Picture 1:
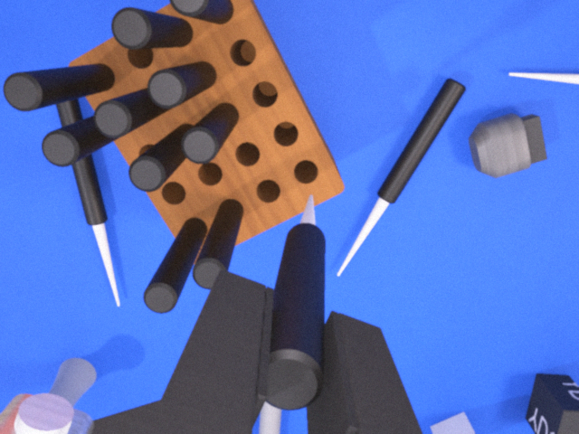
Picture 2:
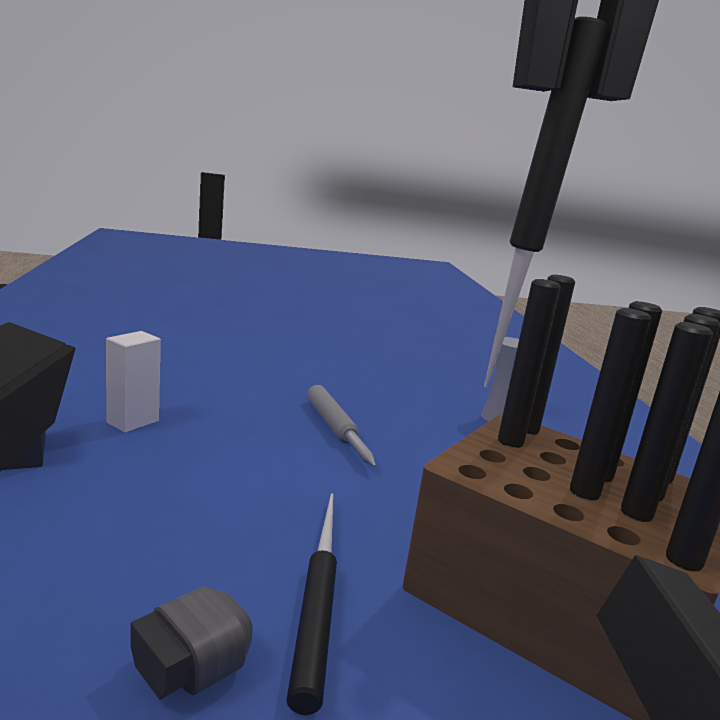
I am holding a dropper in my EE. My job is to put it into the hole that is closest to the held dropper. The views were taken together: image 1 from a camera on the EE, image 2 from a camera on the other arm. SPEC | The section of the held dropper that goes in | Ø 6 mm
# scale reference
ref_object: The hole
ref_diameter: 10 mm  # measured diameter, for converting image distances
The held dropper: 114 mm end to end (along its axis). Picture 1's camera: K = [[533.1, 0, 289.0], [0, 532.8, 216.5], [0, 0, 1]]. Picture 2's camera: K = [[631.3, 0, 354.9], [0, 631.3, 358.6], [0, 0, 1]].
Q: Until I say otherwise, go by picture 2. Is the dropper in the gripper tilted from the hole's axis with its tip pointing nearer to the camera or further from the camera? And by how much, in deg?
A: Nearer, 1°
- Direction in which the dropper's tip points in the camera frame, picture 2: [-0.20, 0.93, 0.32]
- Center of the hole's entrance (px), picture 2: (472, 471)
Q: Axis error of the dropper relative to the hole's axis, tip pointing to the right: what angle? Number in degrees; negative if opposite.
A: -4
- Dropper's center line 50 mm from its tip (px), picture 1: (305, 242)
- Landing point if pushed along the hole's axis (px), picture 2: (468, 470)
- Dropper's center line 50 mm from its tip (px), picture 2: (526, 242)
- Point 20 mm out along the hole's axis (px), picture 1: (307, 184)
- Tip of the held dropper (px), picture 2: (485, 386)
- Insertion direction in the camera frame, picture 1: [0.00, -0.31, 0.95]
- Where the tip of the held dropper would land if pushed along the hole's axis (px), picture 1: (308, 174)
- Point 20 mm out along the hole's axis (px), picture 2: (482, 421)
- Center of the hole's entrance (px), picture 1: (306, 172)
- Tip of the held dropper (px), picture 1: (311, 196)
